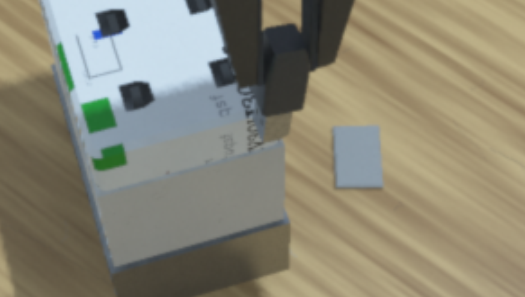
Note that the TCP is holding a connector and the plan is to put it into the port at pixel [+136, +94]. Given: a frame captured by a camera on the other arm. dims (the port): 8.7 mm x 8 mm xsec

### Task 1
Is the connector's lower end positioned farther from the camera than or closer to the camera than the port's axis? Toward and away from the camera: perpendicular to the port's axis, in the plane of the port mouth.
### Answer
closer

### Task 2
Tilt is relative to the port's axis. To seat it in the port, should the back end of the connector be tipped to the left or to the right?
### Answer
left

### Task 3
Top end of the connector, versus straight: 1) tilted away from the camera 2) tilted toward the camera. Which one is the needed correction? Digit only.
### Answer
2
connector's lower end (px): (271, 129)
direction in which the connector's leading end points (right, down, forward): [-0.11, 0.61, 0.78]
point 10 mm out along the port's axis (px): (133, 72)
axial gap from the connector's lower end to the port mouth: 5.5 mm
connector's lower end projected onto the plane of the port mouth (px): (271, 140)
